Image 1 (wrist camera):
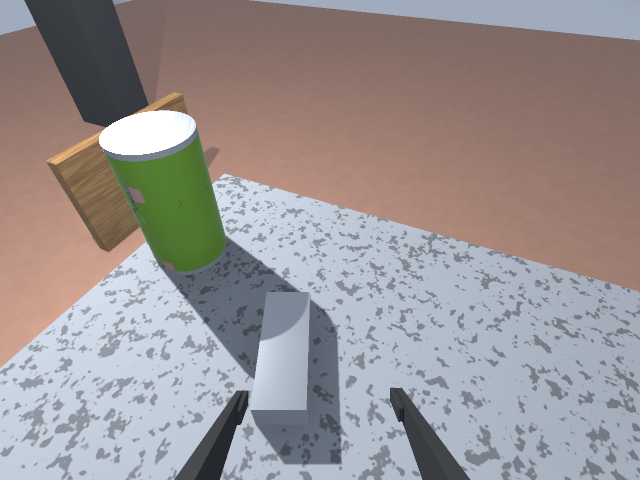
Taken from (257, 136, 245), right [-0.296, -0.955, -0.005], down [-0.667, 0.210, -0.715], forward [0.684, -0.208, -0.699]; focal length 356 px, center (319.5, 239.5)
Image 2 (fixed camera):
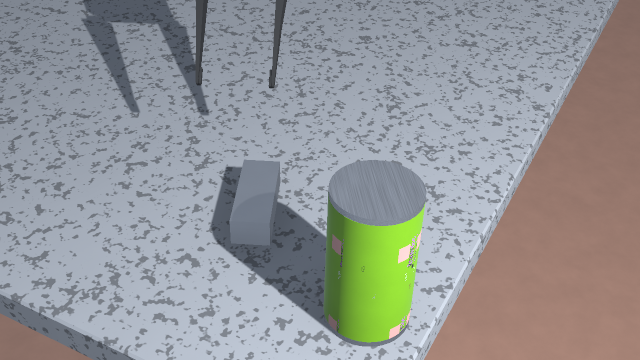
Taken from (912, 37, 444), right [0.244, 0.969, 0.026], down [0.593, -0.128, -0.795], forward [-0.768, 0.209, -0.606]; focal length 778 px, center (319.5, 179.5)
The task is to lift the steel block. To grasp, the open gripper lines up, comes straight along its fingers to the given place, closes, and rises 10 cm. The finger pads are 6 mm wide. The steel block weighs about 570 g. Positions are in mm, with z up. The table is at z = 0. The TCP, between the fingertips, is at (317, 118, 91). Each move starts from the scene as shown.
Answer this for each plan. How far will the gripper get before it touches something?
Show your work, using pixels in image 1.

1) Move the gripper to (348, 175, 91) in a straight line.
Path of the gripper's tip: (319, 395) to (178, 366)
Height above the table: 91 mm to 91 mm
Nothing is in the way.
Answer: All the way

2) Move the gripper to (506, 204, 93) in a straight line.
Path of the gripper's tip: (319, 395) to (132, 181)
Height above the table: 91 mm to 93 mm
After 200 mm, a finger hits the can at (177, 181).
Answer: About 200 mm
